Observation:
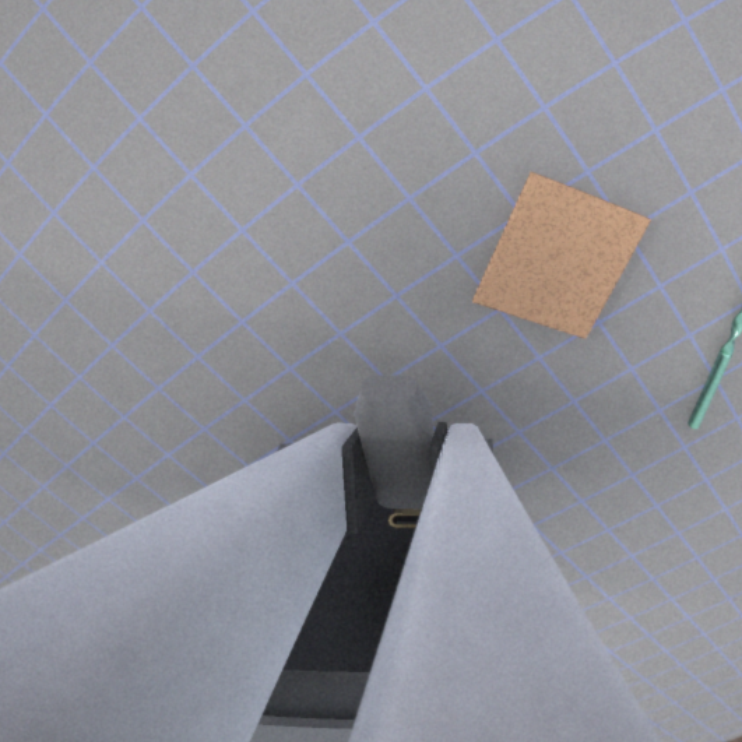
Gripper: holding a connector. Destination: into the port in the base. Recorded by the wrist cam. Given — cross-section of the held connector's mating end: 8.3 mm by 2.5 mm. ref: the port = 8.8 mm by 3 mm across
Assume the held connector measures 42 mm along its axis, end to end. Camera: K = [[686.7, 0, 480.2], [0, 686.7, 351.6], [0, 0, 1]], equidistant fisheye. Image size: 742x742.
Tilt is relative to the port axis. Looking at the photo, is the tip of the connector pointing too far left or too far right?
It's pointing too far right.
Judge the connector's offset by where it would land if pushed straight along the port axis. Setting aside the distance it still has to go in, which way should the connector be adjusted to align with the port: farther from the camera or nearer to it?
Nearer
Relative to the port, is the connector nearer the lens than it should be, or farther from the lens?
Farther
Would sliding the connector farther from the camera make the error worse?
Yes
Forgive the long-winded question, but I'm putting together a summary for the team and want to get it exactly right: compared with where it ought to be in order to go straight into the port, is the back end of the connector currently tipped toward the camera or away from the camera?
Toward
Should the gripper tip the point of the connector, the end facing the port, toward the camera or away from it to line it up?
Toward the camera
